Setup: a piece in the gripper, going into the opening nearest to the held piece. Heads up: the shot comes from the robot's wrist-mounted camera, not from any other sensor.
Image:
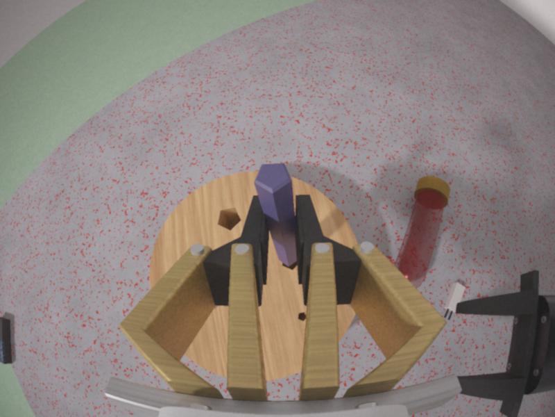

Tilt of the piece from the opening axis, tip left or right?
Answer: Right
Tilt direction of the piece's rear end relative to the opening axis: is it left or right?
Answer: Left
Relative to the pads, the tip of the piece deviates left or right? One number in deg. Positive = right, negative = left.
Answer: +4.4
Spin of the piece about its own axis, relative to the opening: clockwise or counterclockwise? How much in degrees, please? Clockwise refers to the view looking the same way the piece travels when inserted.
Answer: Clockwise, 10.6 deg
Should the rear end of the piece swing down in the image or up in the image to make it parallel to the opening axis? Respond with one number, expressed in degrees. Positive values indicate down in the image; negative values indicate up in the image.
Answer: +5.5
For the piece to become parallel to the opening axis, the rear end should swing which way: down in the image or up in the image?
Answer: Down
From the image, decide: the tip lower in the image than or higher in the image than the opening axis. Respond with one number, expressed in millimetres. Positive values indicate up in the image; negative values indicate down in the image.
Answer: +0.5
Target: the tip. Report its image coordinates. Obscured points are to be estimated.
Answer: (288, 257)
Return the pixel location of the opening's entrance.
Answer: (290, 260)
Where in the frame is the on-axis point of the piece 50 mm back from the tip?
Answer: (282, 226)
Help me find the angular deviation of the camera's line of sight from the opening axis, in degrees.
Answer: 10.7 deg
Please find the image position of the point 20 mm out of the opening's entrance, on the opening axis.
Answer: (291, 254)
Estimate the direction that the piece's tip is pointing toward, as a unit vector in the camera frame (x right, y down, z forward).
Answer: [0.10, 0.46, 0.88]
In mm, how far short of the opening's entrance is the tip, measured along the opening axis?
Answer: Hard to tell from nearly end-on: roughly 0 to 15 mm. A side view would help.
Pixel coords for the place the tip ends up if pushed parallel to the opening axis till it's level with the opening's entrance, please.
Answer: (288, 260)
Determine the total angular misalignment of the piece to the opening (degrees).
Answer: 7.1 deg
